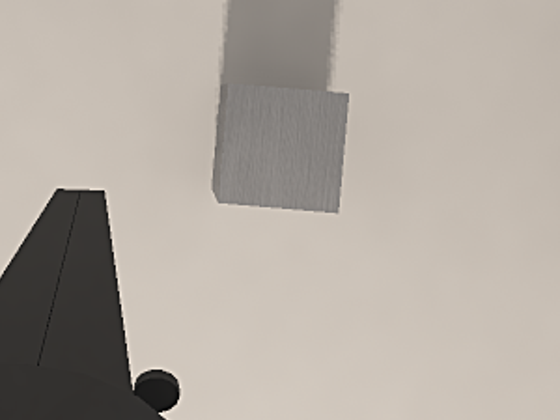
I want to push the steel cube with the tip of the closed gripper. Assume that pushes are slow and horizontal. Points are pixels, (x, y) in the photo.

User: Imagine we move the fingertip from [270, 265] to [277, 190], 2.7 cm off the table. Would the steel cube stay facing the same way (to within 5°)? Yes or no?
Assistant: Yes
